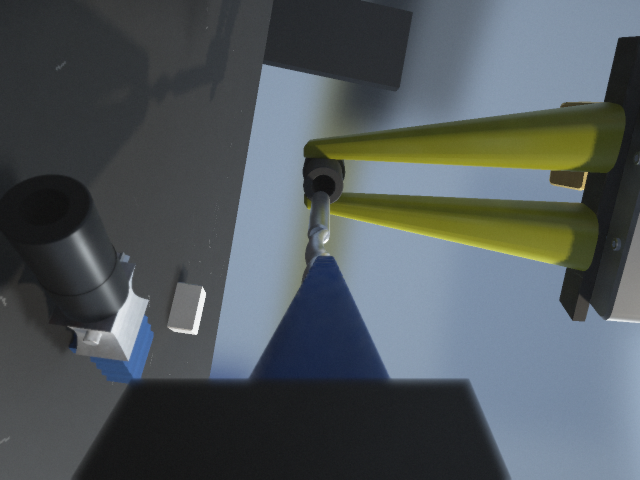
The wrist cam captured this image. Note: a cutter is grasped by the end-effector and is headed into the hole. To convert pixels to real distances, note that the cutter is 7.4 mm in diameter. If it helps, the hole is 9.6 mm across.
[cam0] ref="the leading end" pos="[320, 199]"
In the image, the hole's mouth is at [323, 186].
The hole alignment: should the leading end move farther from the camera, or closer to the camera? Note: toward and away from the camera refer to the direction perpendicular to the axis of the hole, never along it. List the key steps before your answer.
Leading end at [320, 199], hole at [323, 186]
Gap along the axis ≈ 2.5 mm
Pushed straight in, it lands at [320, 197]
Its miss has a component of 11.4 px farther from the camera
Scale that way ≈ 2.34 px/mm
Offset = 11.4 / 2.34 = 4.9 mm
Final answer: closer
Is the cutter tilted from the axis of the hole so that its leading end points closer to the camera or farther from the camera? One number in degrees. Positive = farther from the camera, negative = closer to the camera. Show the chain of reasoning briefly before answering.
If it were straight, the cutter would be seen about 17° from end-on
It's seen about 17° from end-on
Its tail end leans 17 - 17 = 0°
Final answer: 0
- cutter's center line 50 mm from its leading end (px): [317, 247]
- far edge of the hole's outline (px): [322, 197]
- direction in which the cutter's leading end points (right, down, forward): [0.00, -0.37, 0.93]
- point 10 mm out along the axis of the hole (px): [322, 193]
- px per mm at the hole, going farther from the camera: 2.4
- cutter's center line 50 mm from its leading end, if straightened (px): [317, 247]
